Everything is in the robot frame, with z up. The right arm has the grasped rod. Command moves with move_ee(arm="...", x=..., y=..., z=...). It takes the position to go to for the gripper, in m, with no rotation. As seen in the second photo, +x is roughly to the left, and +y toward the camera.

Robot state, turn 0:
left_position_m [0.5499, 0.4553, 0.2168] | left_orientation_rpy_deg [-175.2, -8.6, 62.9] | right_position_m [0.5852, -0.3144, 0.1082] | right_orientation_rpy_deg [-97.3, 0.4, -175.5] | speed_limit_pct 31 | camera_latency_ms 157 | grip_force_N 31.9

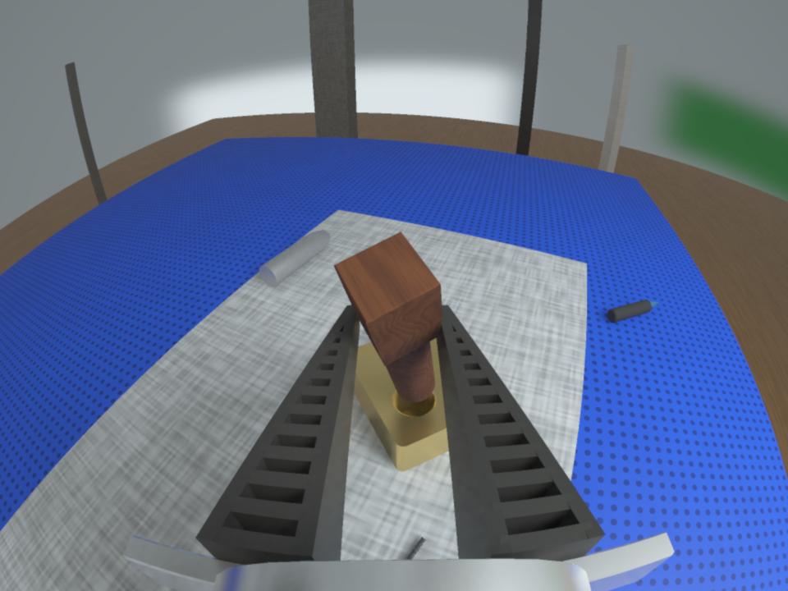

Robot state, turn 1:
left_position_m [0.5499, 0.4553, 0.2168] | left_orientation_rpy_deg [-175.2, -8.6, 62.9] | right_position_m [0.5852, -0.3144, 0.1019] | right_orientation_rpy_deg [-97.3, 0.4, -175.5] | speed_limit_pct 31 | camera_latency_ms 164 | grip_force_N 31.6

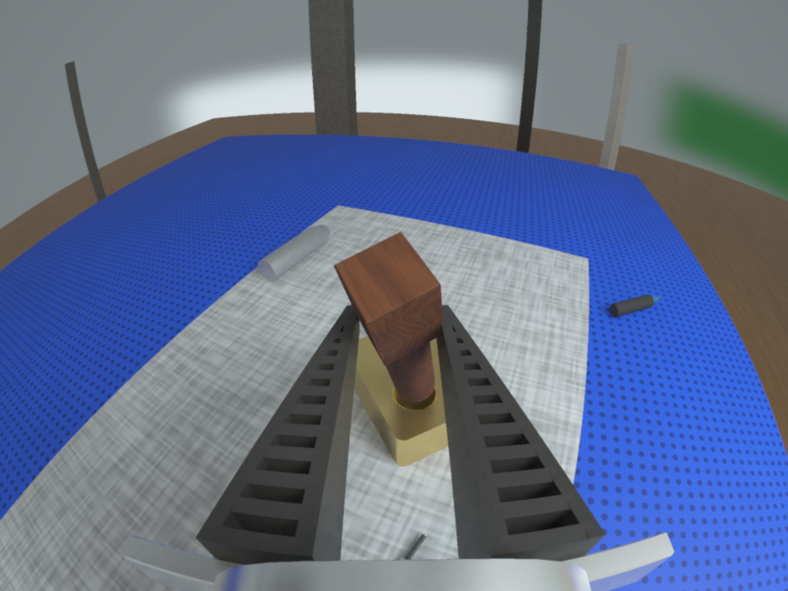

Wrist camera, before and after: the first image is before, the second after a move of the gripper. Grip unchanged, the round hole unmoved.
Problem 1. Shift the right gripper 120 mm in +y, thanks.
move_ee(arm="right", x=0.5852, y=-0.1944, z=0.1019)
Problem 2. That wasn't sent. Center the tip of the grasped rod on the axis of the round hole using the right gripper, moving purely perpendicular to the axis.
move_ee(arm="right", x=0.5852, y=-0.3154, z=0.1019)
